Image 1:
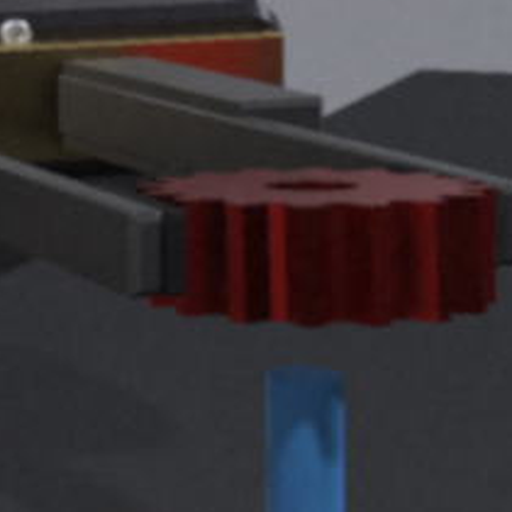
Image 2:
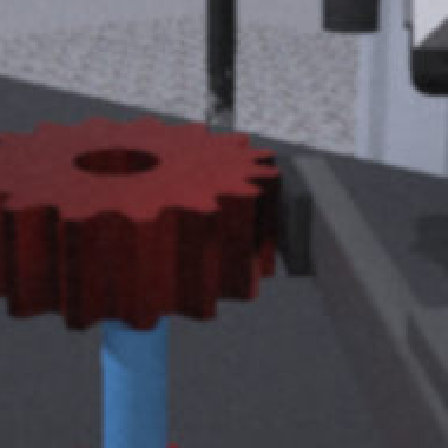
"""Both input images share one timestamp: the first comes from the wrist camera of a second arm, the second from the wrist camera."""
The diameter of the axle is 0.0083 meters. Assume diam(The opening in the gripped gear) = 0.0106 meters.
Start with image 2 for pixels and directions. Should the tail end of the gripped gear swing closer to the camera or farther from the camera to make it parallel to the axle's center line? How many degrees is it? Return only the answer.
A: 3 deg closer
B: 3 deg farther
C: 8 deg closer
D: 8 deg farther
B
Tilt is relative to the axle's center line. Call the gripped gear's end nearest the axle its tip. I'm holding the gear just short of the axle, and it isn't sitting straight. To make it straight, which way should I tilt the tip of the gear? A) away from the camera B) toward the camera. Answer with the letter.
B
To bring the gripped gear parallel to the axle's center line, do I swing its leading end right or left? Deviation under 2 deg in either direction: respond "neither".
neither
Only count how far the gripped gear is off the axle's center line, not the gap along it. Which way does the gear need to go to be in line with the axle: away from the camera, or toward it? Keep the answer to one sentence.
It needs to go away from the camera.
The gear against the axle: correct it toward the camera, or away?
away
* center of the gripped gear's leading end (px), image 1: [314, 298]
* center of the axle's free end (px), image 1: [305, 374]
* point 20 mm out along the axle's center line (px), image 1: [305, 200]
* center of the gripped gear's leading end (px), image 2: [117, 261]
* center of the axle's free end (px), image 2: [135, 318]
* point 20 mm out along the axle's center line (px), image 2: [135, 166]
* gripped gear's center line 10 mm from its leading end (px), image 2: [116, 184]
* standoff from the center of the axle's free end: 8.3 mm
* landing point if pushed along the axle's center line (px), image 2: [118, 323]
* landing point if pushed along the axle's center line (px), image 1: [314, 370]
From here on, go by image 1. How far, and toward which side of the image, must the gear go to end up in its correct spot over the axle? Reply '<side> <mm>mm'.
left 1.0mm
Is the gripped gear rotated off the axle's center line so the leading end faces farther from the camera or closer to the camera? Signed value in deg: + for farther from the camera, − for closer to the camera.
-3
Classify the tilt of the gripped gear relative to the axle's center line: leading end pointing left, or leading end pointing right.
right
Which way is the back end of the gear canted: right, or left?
It's canted left.
